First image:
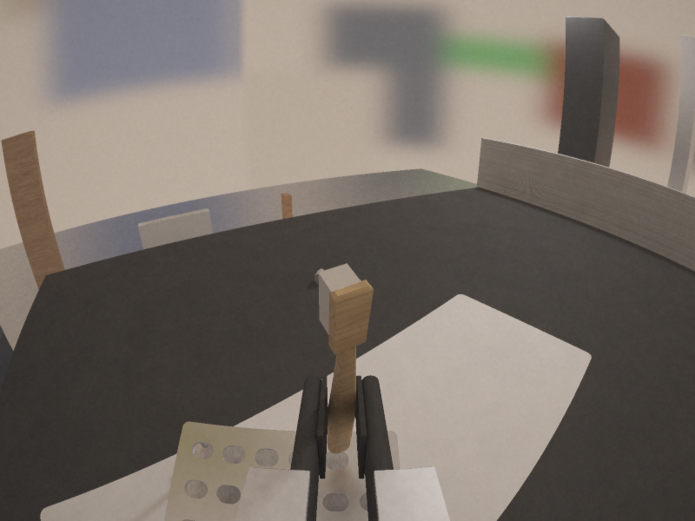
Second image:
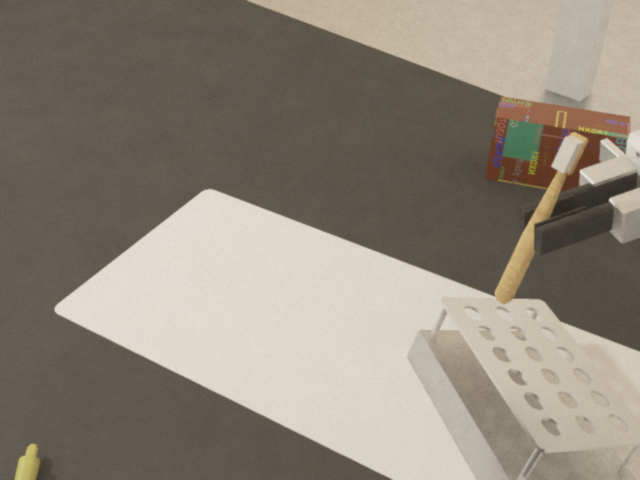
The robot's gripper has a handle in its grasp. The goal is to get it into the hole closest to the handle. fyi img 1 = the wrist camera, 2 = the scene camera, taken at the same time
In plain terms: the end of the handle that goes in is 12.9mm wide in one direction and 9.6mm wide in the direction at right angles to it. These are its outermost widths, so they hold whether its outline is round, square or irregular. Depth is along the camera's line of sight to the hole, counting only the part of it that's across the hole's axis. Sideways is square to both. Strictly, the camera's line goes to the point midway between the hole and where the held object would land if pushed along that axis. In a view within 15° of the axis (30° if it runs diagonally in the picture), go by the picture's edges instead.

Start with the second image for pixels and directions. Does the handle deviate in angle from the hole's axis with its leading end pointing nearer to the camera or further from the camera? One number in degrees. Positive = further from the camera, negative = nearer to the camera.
-2
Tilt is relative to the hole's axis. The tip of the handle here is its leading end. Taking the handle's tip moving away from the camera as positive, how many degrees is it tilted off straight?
-2°
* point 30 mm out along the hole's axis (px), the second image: [503, 300]
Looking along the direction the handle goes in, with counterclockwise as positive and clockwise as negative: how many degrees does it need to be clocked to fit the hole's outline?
-27°
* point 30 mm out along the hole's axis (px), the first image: [335, 446]
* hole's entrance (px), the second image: [487, 333]
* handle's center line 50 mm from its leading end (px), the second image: [529, 242]
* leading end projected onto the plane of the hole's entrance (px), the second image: [485, 331]
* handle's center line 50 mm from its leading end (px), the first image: [341, 413]
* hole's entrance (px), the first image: [336, 460]
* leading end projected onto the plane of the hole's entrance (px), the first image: [339, 459]
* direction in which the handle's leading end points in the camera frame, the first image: [-0.04, 0.74, 0.67]
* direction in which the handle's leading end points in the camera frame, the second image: [-0.28, 0.83, 0.49]
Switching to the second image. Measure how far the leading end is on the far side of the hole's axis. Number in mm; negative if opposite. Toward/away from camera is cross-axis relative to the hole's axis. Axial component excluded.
1.1
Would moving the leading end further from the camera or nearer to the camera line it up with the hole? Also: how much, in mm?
nearer, 1.1 mm
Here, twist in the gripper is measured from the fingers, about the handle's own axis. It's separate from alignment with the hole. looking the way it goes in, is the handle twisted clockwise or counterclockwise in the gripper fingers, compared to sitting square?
counterclockwise
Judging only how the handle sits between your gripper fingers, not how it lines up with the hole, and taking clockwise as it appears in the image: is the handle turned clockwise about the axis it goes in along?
No
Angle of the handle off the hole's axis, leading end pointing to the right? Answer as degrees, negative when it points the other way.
1
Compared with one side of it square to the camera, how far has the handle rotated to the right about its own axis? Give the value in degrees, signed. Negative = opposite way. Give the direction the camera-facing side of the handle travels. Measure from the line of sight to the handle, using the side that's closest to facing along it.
-20
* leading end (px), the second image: [501, 301]
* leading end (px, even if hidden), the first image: [338, 446]
